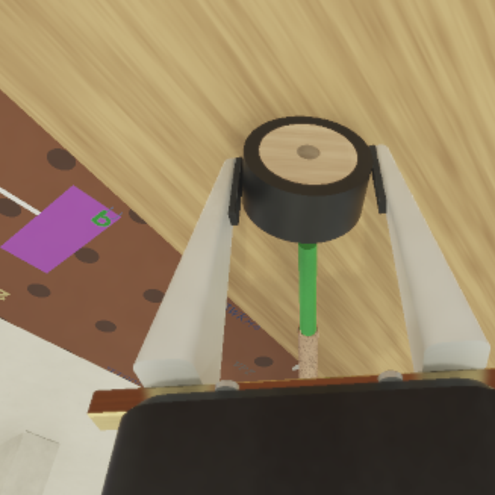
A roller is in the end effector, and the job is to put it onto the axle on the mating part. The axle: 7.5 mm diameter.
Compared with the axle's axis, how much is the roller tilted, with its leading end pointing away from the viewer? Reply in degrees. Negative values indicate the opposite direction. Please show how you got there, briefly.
Leading end at (302, 199)
20 mm back along its center line: (307, 156)
If it were straight, that would be at (301, 156)
The difference has a component of 0.1 px away from the viewer
At about 1.82 px/mm, that's 0.1 / 1.82 = 0.1 mm
Its back end leans asin(0.1 / 20) = 0° that way
Answer: 0
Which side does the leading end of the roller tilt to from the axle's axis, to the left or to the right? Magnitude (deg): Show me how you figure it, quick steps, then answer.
Leading end at (302, 199)
20 mm back along its center line: (307, 156)
If it were straight, that would be at (301, 156)
The difference has a component of 6.2 px to the right
At about 2.95 px/mm, that's 6.2 / 2.95 = 2.1 mm
Its back end leans asin(2.1 / 20) = 6° that way, so its leading end points to the left
Answer: 6° left
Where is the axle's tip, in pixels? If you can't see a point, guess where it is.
(307, 242)
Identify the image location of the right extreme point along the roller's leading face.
(361, 204)
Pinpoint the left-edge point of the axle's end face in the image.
(297, 242)
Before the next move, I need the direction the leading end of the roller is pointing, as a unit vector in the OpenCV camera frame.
[-0.08, 0.79, 0.60]
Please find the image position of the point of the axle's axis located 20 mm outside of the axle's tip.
(307, 205)
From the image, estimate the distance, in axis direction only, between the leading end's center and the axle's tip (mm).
23.1
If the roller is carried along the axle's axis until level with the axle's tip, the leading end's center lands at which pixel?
(302, 243)
